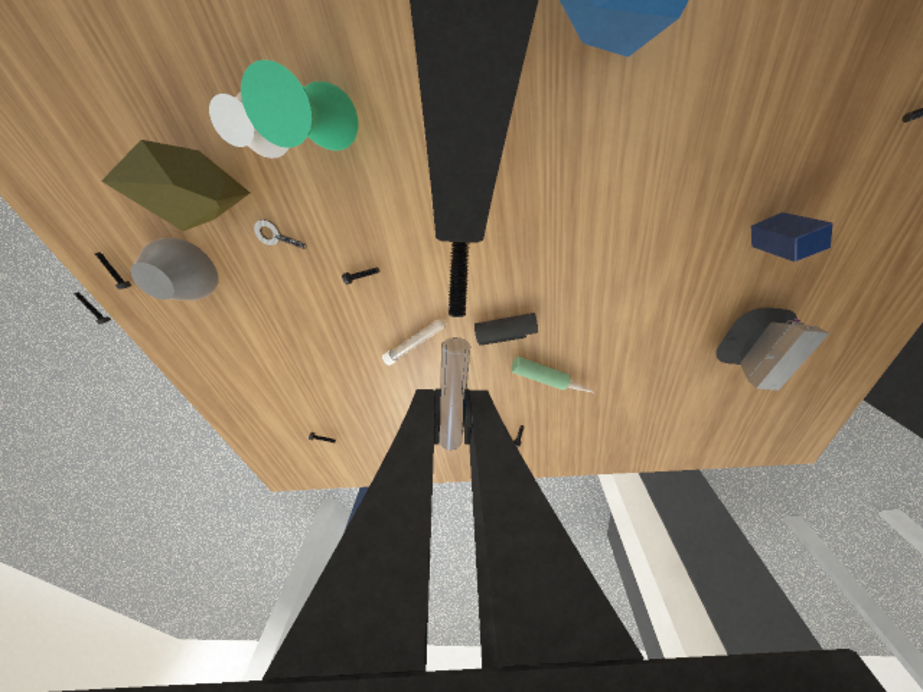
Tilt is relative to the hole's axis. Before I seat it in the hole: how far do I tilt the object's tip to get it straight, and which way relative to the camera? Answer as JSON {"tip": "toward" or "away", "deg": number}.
{"tip": "away", "deg": 11}
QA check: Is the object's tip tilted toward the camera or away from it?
The tip is tilted 11° toward the camera.
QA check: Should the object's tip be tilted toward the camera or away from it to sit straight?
The tip should be tilted 11° away from the camera.
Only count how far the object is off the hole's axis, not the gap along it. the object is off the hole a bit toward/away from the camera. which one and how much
away, 1.7 mm
